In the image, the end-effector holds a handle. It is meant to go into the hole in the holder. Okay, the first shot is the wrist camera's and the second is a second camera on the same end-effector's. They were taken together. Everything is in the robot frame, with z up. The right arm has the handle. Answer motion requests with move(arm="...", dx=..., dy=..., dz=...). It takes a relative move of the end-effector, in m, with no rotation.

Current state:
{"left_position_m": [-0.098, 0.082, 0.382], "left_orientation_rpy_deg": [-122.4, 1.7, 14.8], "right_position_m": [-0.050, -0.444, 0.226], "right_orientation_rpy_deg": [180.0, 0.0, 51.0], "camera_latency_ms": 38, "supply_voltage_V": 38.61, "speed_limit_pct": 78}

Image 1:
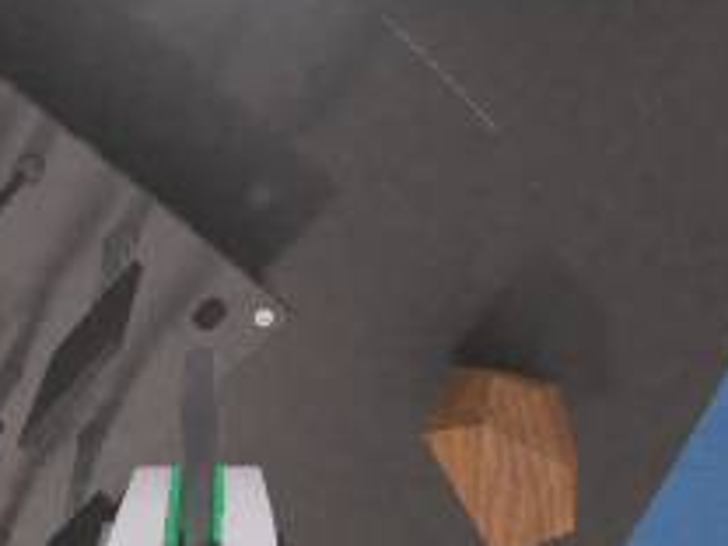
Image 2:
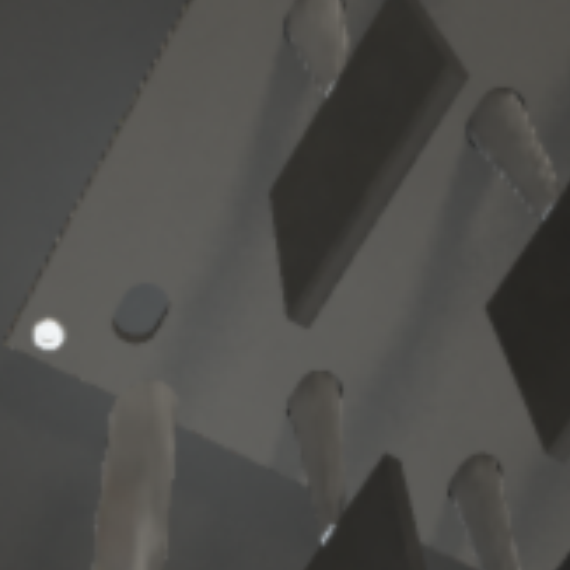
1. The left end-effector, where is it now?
[-0.098, 0.082, 0.382]
